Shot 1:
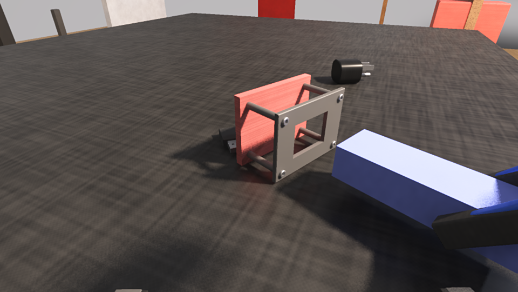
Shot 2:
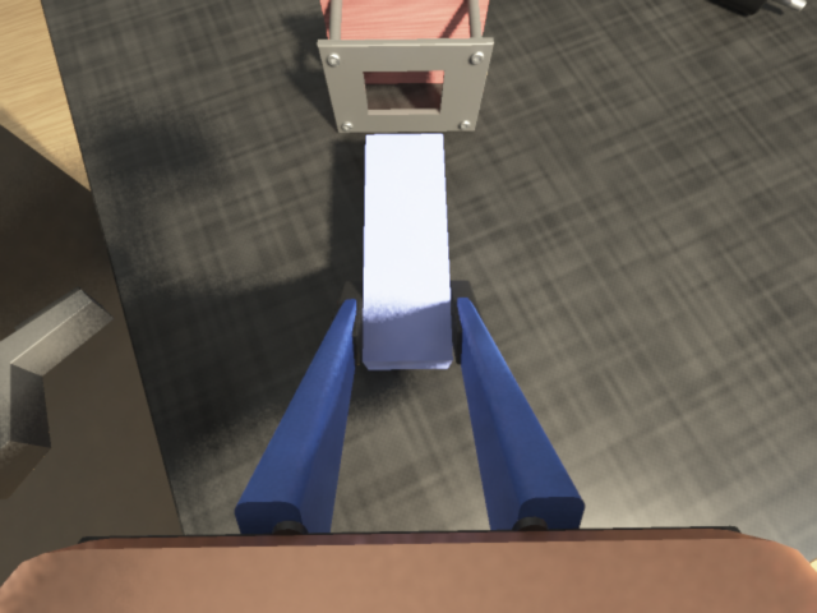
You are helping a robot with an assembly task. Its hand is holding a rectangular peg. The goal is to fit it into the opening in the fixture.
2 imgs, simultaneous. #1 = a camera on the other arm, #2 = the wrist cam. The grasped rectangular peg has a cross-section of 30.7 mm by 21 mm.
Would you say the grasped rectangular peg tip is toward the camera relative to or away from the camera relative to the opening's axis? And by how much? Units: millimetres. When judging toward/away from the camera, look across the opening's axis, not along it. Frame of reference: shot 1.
0.4 mm away

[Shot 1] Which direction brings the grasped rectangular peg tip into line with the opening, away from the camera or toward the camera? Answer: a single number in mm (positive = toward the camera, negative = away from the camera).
0.4

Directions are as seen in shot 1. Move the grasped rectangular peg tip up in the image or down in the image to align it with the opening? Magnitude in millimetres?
0.6 mm up

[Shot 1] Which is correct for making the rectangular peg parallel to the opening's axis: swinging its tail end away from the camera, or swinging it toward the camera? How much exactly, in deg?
0.2° toward

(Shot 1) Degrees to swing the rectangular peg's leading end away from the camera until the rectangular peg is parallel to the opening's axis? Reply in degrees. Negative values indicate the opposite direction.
0.2

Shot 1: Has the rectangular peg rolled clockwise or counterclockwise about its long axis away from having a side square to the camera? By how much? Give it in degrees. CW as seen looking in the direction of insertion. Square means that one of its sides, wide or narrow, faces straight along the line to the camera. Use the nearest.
33.0° counterclockwise
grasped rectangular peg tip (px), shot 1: [348, 151]
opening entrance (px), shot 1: [310, 134]
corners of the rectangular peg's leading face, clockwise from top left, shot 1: [336, 145], [364, 129], [358, 157], [331, 175]
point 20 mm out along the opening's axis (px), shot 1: [335, 145]
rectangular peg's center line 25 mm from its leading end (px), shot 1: [386, 169]
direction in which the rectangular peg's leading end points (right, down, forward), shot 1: [-0.68, -0.38, 0.63]
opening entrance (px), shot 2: [403, 94]
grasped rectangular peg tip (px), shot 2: [404, 151]
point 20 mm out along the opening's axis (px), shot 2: [404, 132]
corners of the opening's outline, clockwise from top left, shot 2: [362, 71], [444, 70], [440, 114], [368, 115]
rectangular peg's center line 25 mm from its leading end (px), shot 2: [405, 203]
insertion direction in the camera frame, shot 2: [-0.02, -0.96, 0.28]
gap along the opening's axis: 29.3 mm
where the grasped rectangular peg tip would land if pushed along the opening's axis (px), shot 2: [403, 95]
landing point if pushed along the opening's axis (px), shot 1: [310, 135]

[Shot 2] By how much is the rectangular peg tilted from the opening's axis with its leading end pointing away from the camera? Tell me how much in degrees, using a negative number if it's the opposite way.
-0.3

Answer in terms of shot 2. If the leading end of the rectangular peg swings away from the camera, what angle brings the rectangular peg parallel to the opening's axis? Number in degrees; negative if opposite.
0.3
